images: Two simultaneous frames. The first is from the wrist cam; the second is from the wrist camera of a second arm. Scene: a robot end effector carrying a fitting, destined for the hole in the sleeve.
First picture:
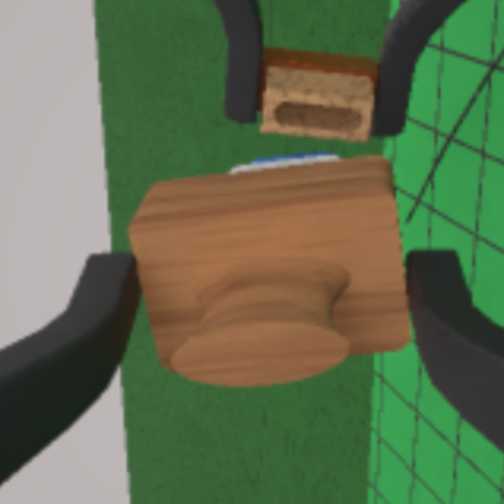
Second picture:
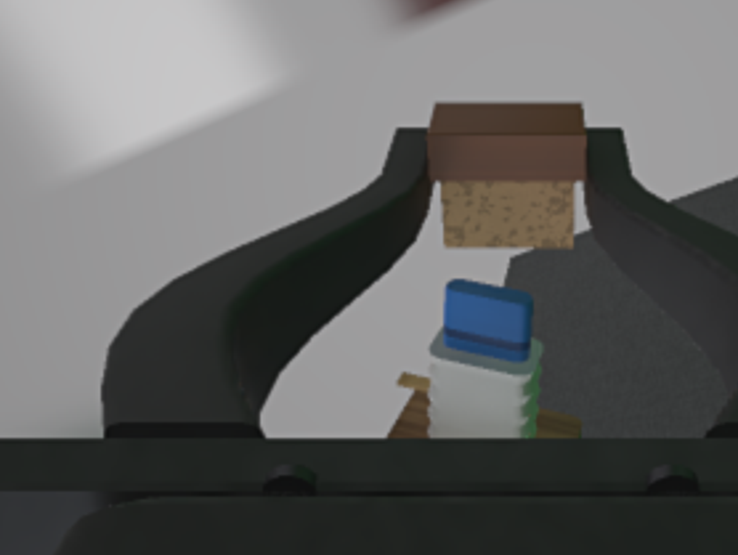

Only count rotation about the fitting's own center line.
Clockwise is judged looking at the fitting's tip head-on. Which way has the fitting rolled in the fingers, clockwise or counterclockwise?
Clockwise
